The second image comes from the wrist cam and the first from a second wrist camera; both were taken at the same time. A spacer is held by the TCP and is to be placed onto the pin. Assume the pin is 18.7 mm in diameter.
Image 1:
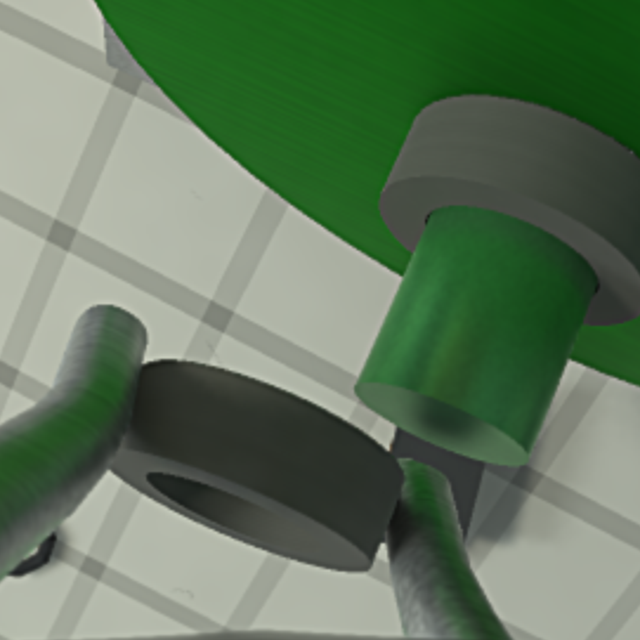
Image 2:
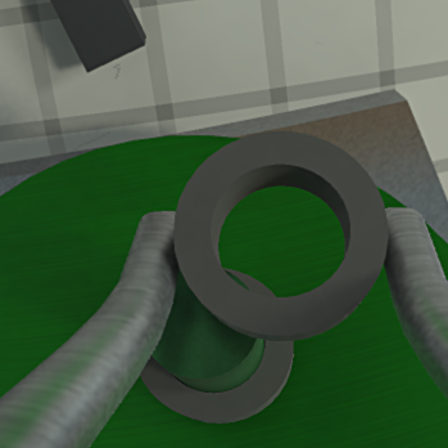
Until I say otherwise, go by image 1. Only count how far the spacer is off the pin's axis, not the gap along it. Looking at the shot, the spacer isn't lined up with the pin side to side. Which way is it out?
Left
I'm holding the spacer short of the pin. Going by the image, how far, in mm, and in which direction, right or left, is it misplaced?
15.5 mm, left
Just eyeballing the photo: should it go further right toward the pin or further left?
It should go further right.
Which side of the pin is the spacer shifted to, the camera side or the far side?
The far side, 6.1 mm.
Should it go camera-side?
Yes.
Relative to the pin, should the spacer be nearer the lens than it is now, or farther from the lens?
Nearer
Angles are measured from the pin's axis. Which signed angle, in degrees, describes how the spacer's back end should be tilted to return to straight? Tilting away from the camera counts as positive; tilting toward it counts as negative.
+5°
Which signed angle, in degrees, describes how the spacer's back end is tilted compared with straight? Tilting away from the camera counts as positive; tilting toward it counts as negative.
-5°
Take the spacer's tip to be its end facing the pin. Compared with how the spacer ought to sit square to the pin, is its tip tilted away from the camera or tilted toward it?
Away from the camera
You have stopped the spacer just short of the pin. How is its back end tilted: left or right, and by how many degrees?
Right, 2°
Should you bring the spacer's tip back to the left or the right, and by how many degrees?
The right, 2°
